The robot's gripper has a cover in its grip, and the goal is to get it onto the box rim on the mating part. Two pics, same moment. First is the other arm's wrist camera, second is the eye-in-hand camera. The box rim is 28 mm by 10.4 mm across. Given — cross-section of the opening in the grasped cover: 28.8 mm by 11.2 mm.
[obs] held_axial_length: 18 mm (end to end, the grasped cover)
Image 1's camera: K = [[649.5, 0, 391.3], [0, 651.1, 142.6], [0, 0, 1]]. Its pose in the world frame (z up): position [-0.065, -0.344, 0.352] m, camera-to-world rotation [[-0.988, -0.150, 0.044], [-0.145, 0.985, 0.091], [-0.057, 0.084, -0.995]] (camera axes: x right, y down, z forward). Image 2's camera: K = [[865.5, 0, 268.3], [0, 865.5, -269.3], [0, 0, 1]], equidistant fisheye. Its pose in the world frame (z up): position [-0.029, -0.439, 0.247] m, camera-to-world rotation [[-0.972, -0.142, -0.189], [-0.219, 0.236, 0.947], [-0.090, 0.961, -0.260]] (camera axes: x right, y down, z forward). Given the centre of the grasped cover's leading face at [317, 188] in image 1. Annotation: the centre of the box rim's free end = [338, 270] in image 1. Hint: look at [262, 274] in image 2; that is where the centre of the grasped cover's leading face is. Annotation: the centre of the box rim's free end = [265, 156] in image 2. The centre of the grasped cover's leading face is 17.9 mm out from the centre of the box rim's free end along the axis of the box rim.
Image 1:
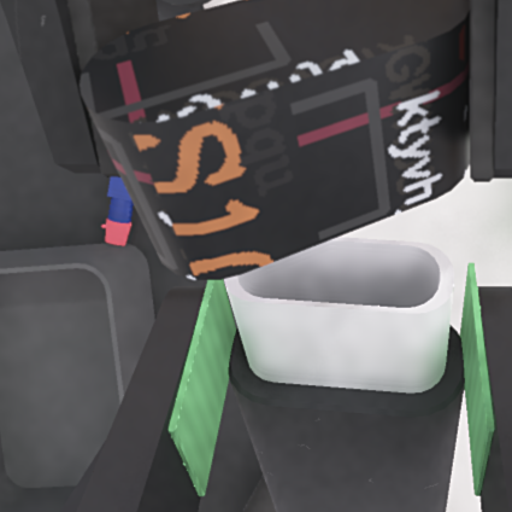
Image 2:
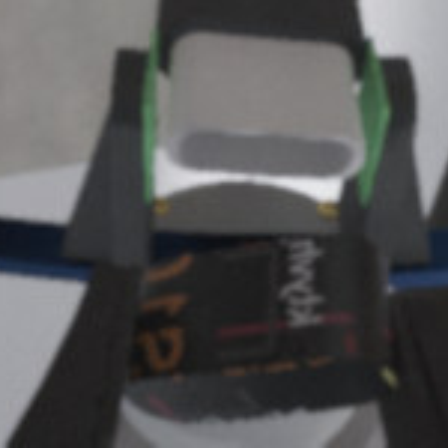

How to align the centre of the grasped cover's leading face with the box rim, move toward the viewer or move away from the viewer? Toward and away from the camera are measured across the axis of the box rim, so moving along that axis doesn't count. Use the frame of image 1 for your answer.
away
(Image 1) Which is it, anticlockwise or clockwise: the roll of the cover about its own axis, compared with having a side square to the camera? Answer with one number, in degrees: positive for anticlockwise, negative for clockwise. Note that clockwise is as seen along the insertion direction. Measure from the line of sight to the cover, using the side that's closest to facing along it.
+11
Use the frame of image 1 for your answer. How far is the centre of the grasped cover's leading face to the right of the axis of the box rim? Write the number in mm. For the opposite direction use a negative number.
-1.3
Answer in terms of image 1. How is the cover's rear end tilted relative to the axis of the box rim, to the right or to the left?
left
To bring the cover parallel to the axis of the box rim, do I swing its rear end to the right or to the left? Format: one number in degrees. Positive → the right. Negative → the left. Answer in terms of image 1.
+4
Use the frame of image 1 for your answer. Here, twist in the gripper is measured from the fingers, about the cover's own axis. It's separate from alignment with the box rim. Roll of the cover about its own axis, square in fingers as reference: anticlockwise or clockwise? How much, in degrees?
anticlockwise, 30°
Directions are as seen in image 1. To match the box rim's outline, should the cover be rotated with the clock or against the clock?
with
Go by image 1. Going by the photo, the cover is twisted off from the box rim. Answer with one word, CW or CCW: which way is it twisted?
CCW
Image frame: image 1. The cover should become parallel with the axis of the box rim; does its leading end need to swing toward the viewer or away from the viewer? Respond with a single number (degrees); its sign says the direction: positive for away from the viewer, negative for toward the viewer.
+2
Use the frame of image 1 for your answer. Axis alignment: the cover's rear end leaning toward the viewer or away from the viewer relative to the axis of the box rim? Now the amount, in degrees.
away, 2°
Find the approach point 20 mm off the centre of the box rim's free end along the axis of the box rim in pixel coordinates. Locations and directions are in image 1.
[326, 150]
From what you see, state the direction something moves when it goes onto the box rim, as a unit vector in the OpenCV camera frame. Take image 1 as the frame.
[0.00, 0.74, 0.68]
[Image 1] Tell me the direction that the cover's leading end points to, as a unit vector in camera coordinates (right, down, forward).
[0.07, 0.75, 0.66]
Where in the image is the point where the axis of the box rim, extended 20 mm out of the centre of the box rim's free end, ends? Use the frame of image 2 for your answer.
[271, 275]
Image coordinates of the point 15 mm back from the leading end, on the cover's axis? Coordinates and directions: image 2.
[257, 374]
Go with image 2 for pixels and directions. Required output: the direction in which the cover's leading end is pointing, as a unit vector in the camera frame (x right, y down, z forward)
[0.03, -0.36, 0.93]
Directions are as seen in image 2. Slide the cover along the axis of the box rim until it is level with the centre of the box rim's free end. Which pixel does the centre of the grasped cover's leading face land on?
[258, 170]
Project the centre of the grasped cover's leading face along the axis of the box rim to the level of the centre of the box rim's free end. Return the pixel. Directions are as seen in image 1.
[329, 293]
